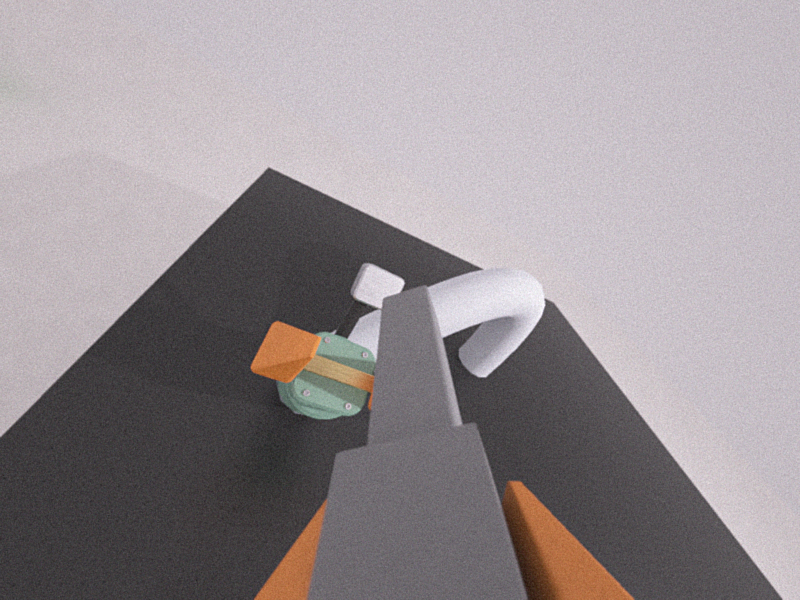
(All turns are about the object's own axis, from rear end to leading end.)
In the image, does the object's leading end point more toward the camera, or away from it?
Away
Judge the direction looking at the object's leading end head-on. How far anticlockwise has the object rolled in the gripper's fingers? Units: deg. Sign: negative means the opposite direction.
-17
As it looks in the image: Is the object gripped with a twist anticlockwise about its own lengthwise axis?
Yes
